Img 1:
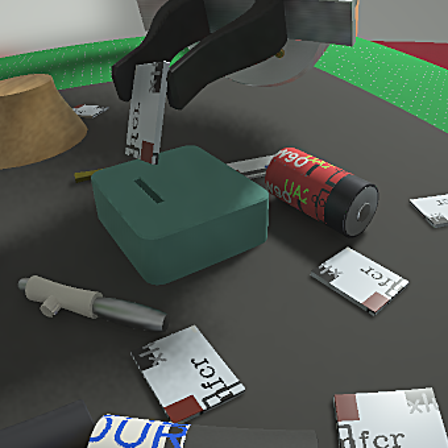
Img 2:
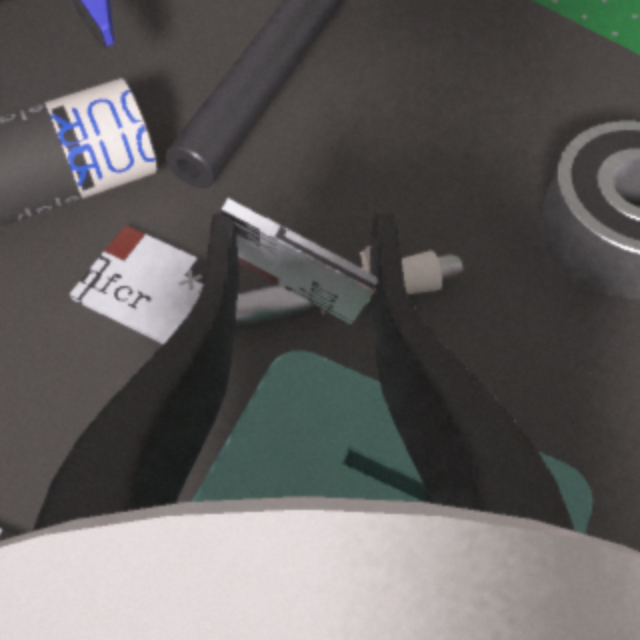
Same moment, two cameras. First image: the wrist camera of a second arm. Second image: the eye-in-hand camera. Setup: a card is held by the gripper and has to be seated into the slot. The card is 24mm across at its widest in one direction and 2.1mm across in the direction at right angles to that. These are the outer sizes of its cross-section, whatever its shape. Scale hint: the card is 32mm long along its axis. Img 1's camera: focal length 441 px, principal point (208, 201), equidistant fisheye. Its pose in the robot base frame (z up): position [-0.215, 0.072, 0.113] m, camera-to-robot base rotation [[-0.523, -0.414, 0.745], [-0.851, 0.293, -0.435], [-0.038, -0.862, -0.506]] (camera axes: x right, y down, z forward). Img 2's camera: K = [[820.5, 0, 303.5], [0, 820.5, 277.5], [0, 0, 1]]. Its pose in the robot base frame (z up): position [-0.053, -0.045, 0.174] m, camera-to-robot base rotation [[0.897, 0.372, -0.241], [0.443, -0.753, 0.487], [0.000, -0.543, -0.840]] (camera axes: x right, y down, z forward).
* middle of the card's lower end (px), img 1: (140, 159)
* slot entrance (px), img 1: (148, 189)
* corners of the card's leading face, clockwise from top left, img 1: (125, 154), (130, 154), (157, 164), (151, 164)
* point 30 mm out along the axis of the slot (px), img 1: (140, 124)
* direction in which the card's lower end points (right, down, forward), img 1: [-0.12, 0.97, 0.19]
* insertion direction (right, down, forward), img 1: [0.04, 0.86, 0.51]
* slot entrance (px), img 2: (406, 483)
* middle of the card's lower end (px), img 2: (293, 287)
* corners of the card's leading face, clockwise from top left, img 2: (237, 250), (356, 314), (351, 324), (231, 260)
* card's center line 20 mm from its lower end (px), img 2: (297, 262)
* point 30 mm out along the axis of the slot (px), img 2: (426, 420)
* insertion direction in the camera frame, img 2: [0.00, 0.54, 0.84]
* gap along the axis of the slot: 29.5 mm
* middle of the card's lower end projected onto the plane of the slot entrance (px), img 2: (295, 363)
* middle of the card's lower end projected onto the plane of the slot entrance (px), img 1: (149, 232)
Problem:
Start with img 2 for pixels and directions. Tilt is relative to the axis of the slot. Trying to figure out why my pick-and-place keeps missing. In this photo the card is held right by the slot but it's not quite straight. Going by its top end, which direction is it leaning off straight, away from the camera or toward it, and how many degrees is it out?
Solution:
Toward the camera, 21°
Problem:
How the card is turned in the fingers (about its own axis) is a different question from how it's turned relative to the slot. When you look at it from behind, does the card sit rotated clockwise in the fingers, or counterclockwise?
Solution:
clockwise
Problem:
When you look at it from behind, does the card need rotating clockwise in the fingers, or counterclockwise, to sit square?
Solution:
counterclockwise
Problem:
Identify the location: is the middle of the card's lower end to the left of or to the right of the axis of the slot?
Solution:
left
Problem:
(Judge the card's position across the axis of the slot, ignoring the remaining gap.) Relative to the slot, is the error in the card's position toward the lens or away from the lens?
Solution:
Away from the lens
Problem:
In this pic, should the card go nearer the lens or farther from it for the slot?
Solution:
Nearer
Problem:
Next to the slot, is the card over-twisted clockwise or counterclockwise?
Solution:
clockwise
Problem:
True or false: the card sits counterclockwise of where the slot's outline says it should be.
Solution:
False.
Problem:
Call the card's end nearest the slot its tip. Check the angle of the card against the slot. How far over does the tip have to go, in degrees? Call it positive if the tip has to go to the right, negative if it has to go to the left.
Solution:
+5°
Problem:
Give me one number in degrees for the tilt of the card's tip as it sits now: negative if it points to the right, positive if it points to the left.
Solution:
+5°
